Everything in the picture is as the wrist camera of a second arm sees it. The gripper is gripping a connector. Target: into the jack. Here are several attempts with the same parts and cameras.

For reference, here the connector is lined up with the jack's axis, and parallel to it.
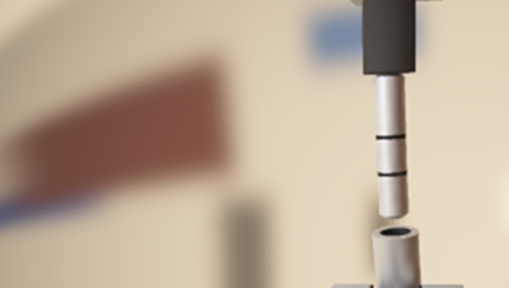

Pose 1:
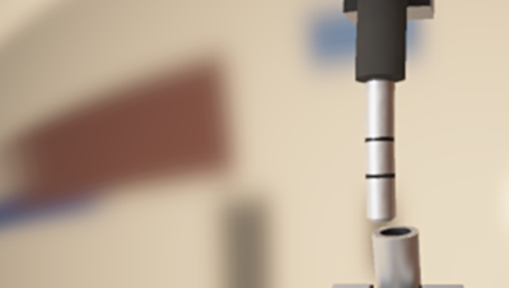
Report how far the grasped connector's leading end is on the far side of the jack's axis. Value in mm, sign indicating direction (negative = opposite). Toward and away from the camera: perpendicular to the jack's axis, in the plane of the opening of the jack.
-0.4

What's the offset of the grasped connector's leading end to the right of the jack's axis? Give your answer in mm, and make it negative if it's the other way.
-2.8

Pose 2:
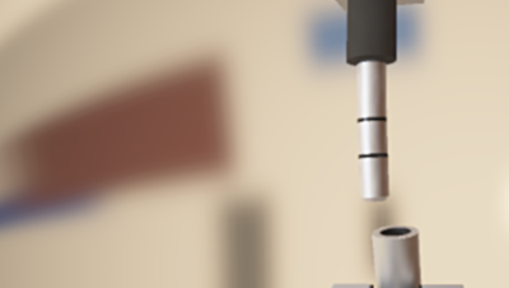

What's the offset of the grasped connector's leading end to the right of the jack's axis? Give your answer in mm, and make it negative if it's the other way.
-3.9

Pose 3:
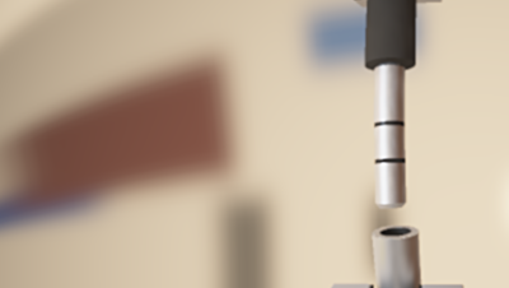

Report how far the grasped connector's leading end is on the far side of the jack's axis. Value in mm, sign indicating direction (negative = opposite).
-2.5

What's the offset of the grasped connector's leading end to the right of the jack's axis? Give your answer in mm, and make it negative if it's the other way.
-0.6

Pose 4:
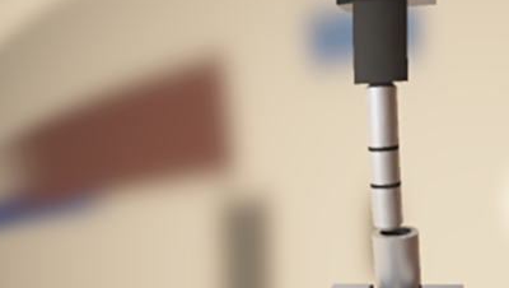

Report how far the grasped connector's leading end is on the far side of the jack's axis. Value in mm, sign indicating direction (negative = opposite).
-0.8

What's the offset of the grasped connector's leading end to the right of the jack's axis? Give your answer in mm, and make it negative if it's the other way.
-1.4

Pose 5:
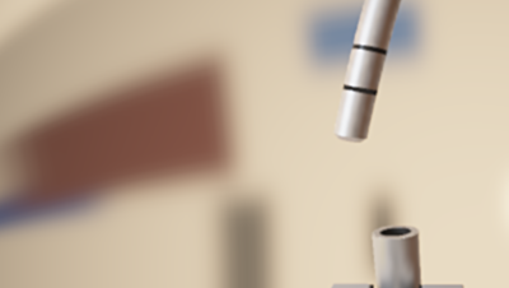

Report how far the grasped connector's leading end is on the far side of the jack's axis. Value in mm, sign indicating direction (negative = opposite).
-7.8

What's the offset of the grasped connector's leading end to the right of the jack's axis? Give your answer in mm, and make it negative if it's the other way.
-8.0

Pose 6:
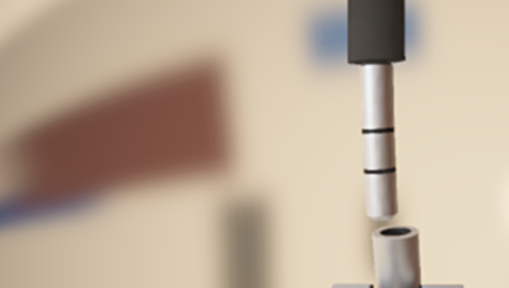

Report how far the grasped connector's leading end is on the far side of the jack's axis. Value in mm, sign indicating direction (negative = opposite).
-6.6

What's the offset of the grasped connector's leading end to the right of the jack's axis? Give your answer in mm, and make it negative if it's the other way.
-2.5

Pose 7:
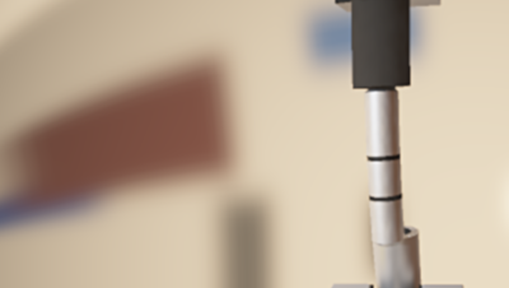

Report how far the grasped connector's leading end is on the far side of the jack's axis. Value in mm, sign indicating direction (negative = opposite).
-8.0

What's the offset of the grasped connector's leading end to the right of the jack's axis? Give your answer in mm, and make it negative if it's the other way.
-1.6
